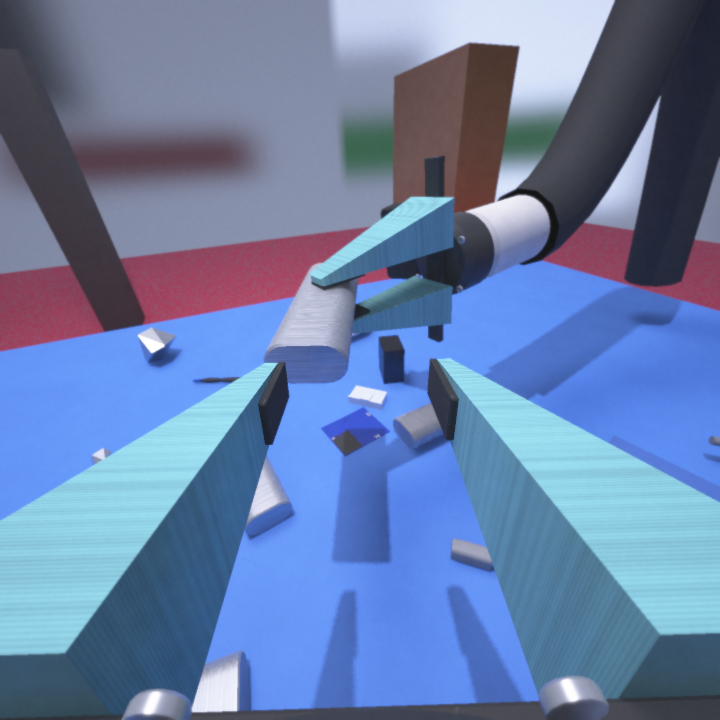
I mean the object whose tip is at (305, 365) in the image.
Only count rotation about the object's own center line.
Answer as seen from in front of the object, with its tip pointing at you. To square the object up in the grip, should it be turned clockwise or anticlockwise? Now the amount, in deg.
5.0° anticlockwise
